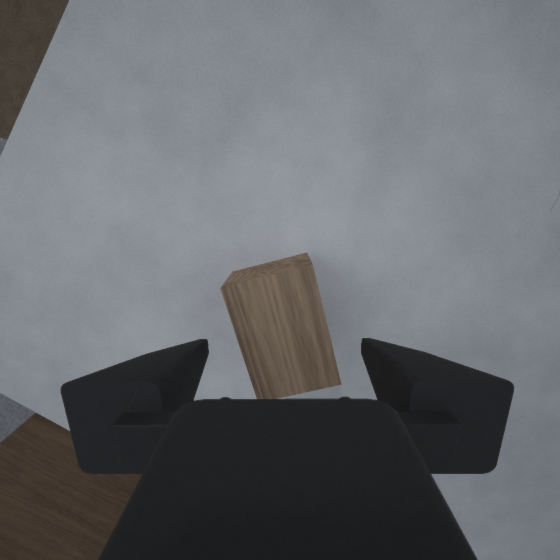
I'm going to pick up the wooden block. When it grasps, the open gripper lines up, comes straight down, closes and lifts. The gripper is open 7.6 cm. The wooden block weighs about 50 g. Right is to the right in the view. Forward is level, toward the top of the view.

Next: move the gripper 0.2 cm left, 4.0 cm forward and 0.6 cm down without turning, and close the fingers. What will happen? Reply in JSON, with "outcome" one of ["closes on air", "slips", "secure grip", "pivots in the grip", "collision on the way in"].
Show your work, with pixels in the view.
Open fingertips: [201, 265] and [359, 263]
Their height above the table: 1.9 cm
Way in: clear.
The fingers overlap it by 1.2 cm from their tips.
They meet a corner or a slope.
That's too steep for friction to hold.
Answer: {"outcome": "slips"}
